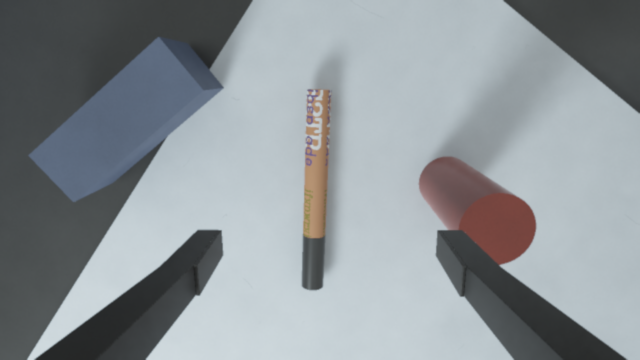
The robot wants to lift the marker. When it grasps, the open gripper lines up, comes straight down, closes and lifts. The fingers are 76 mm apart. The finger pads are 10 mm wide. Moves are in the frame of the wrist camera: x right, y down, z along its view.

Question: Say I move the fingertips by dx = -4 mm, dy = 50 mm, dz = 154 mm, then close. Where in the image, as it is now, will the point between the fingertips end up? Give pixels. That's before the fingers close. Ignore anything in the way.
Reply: [319, 279]

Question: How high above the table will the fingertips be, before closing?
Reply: 8 mm

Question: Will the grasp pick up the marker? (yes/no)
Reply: yes
